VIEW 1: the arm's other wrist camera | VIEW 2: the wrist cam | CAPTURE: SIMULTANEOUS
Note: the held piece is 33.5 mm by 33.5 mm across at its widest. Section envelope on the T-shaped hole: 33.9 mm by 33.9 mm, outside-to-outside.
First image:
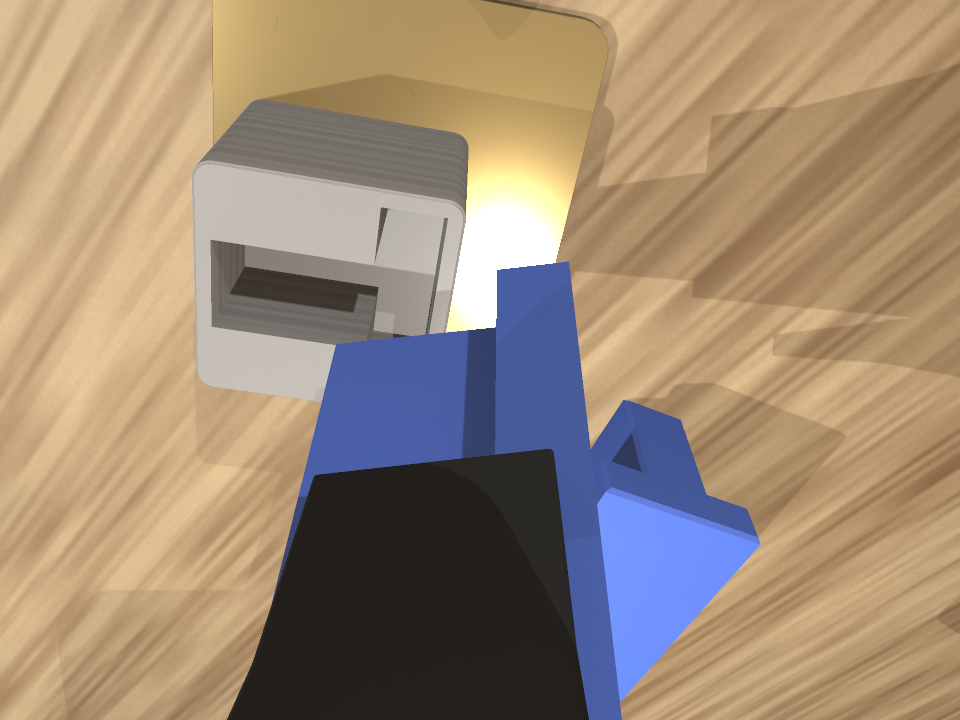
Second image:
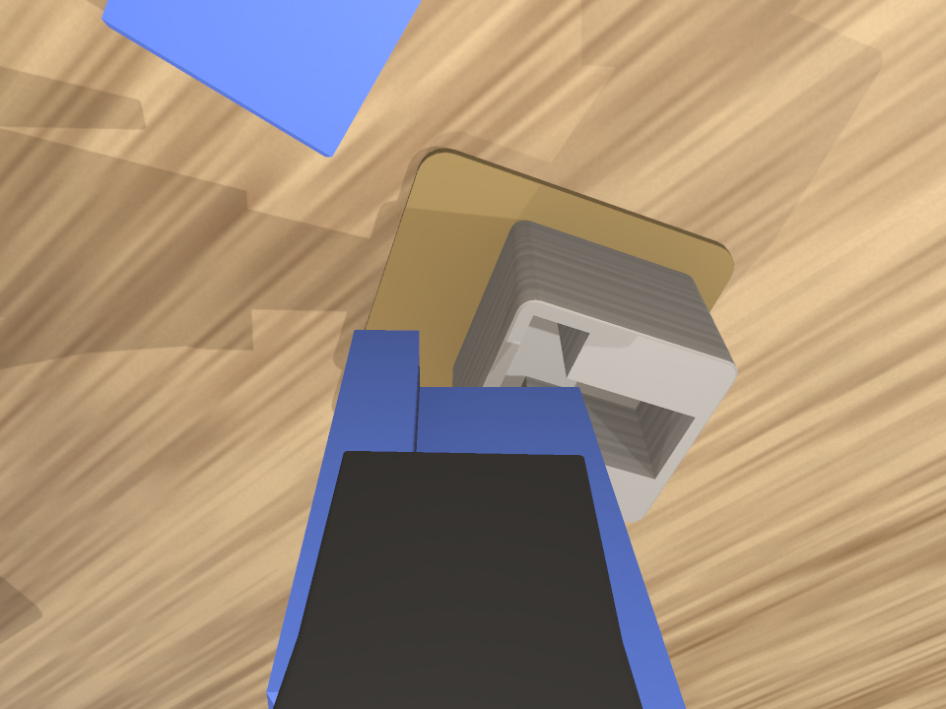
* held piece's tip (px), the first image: (461, 367)
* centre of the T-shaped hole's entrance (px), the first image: (322, 301)
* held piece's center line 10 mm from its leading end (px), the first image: (459, 415)
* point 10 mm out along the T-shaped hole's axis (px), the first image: (311, 335)
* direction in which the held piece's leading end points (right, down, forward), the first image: [0.03, -0.65, 0.76]
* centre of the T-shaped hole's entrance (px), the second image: (587, 423)
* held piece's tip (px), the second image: (467, 426)
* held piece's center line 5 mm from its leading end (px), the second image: (468, 443)
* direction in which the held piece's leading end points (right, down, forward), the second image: [-0.03, -0.44, 0.90]
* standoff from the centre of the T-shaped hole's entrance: 0.0113 m
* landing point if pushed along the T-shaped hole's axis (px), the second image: (468, 384)
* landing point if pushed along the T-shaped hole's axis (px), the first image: (463, 327)

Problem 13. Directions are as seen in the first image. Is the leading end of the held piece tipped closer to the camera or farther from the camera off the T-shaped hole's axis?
closer

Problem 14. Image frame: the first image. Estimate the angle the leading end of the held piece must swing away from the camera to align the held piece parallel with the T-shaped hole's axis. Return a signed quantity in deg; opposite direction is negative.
+7

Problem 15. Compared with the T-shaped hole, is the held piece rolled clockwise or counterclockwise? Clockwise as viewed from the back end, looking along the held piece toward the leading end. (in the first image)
counterclockwise

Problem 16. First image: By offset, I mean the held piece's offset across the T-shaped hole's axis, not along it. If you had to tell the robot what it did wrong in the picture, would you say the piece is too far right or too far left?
I'd say it's too far right.

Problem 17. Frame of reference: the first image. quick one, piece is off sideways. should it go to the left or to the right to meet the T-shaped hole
to the left
